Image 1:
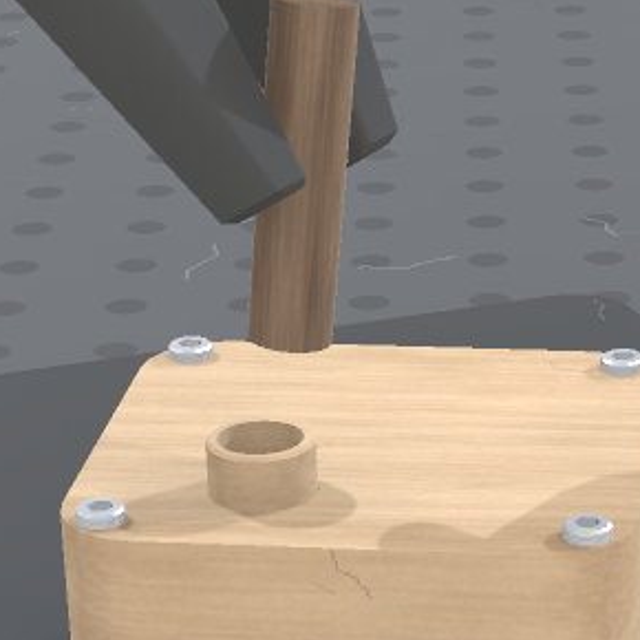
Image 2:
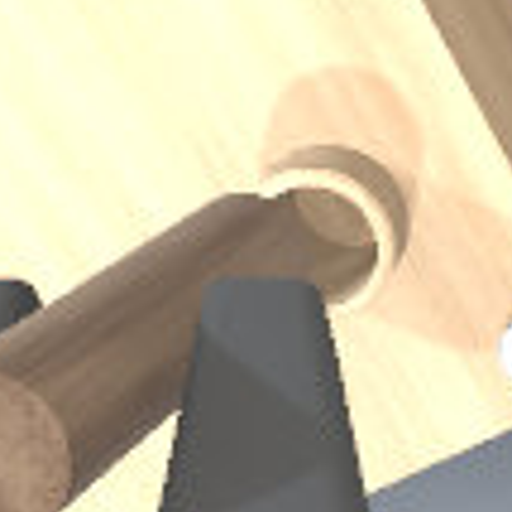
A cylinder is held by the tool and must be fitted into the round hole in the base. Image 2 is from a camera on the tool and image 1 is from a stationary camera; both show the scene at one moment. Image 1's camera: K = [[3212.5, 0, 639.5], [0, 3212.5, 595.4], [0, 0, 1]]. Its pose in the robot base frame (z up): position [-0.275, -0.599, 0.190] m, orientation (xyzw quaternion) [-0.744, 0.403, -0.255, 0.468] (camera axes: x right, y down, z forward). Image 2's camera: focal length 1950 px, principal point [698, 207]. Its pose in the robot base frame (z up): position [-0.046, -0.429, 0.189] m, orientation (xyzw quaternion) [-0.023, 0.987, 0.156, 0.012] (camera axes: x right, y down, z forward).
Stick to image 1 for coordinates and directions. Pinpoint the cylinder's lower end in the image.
[289, 338]
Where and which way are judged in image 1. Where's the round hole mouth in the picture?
[260, 437]
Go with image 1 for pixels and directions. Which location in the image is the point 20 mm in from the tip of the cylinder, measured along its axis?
[302, 167]
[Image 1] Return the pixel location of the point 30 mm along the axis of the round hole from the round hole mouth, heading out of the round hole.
[247, 186]
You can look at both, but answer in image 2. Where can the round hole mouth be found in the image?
[313, 247]
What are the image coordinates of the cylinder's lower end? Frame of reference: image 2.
[247, 258]
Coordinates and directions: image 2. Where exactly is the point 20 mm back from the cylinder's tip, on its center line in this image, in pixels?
[131, 345]
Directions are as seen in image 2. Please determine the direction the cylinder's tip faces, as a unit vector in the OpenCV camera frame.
[0.13, -0.24, 0.96]
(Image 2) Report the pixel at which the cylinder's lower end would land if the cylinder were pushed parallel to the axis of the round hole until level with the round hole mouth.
[286, 205]
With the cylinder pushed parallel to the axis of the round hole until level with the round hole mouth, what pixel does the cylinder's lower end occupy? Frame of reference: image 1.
[294, 437]
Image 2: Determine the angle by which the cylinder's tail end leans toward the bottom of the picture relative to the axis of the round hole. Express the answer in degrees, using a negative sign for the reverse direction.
-4
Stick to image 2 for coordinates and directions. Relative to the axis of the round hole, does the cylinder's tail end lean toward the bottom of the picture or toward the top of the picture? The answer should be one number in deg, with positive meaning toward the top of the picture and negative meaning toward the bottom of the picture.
4
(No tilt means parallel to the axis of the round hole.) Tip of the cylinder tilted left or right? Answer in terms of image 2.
Right
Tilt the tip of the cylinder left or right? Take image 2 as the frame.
Left
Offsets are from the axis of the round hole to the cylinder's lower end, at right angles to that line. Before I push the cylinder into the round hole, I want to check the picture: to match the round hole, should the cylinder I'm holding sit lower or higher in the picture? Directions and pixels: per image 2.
lower
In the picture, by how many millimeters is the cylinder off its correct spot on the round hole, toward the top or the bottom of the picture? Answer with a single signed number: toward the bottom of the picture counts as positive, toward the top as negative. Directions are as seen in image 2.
-3.4 mm
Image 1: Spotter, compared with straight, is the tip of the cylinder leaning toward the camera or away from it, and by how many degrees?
Toward the camera, 2°
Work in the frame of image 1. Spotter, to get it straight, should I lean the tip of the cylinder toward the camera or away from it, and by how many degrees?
Away from the camera, 2°
